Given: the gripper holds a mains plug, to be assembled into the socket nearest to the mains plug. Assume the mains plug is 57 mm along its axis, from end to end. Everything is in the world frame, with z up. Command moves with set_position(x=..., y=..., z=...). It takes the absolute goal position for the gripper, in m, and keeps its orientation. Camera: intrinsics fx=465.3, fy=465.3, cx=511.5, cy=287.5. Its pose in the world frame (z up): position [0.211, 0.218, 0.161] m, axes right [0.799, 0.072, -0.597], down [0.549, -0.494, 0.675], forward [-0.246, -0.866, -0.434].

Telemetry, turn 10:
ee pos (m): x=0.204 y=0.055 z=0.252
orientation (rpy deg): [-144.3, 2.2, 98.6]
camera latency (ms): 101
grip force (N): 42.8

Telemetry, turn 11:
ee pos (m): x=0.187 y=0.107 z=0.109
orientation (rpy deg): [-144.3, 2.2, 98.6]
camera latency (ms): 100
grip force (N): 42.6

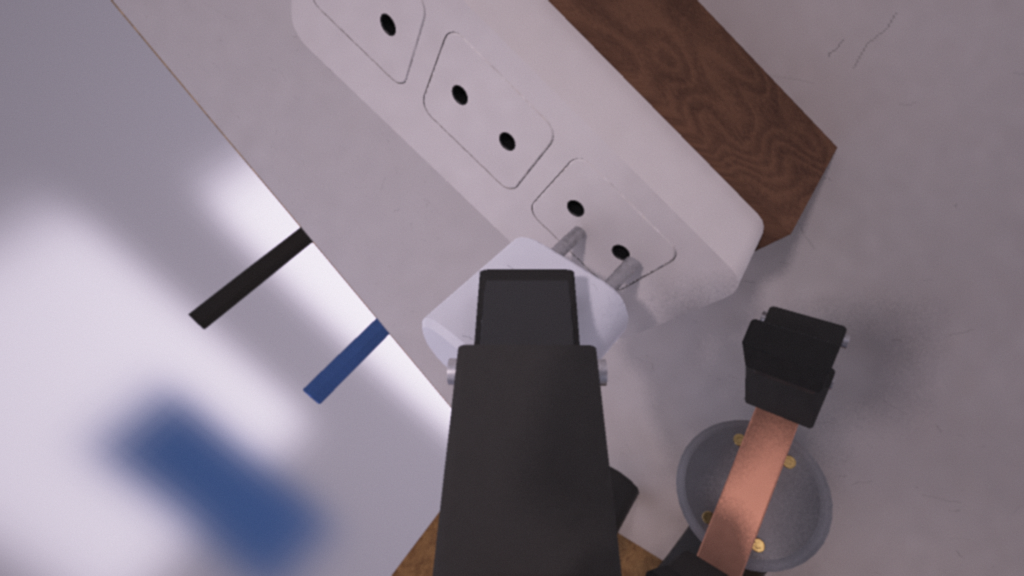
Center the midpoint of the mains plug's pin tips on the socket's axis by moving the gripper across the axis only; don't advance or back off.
set_position(x=0.183, y=0.109, z=0.109)
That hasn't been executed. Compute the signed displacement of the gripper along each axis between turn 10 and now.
x=-0.017 y=0.052 z=-0.143
